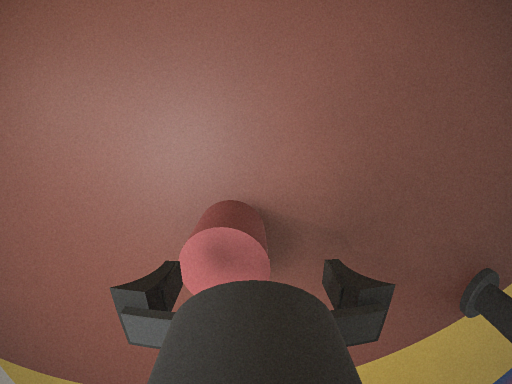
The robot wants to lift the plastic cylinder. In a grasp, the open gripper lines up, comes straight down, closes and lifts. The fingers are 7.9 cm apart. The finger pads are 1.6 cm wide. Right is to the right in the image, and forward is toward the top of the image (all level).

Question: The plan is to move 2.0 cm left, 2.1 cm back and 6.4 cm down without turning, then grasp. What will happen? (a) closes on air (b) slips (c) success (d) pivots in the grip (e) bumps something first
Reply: c

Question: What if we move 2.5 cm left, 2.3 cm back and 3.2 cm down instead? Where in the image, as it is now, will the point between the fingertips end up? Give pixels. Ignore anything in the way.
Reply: [217, 279]

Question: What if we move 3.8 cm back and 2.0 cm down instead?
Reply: [252, 306]

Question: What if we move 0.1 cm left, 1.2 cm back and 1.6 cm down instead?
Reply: [250, 277]

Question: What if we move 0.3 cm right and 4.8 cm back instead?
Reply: [257, 336]

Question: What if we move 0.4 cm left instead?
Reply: [244, 274]

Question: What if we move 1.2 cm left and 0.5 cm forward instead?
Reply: [230, 265]

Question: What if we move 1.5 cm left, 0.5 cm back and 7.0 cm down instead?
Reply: [233, 235]
